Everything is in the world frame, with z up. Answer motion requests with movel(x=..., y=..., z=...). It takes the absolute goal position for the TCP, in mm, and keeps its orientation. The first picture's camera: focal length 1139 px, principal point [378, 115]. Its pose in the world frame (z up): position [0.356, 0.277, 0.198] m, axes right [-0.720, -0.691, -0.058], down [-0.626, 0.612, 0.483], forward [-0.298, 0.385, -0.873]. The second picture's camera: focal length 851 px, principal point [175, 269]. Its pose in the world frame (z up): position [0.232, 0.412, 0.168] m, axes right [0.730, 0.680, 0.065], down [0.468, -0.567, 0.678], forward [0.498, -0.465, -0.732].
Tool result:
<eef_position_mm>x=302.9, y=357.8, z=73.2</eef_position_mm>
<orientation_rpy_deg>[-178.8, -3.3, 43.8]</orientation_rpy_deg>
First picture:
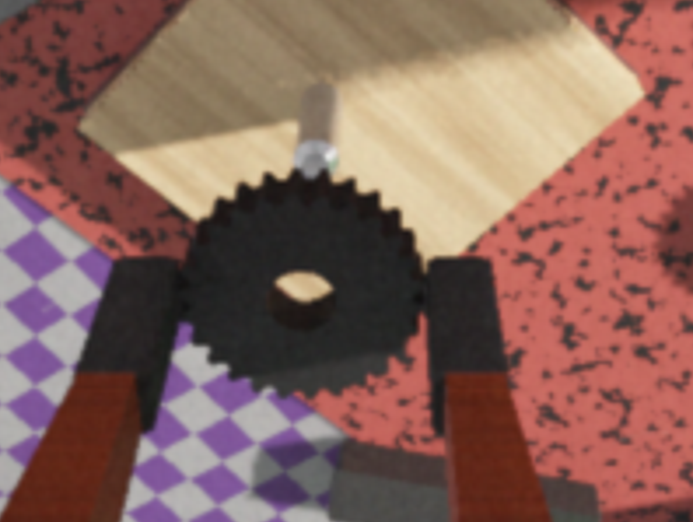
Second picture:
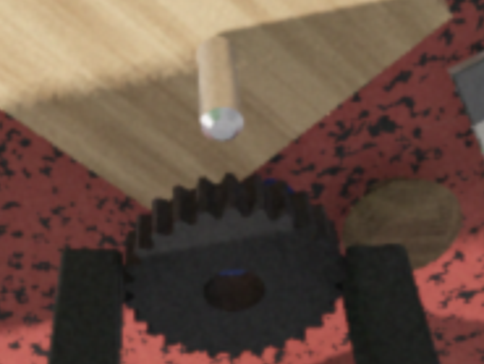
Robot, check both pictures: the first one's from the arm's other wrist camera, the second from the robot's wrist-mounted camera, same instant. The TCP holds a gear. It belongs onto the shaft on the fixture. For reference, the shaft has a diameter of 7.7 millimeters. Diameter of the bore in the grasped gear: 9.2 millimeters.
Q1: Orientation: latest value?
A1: [-178.8, -3.3, 43.8]

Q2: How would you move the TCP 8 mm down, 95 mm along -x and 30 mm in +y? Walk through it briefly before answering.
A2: Now at x=302.9, y=357.8, z=73.2
Move by x=-95.0, y=30.0, z=-8.0
x: 302.9 - 95.0 = 207.9
y: 357.8 + 30.0 = 387.8
z: 73.2 - 8.0 = 65.2
=> movel(x=207.9, y=387.8, z=65.2)

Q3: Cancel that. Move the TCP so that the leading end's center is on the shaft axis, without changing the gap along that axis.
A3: movel(x=302.9, y=357.9, z=73.2)
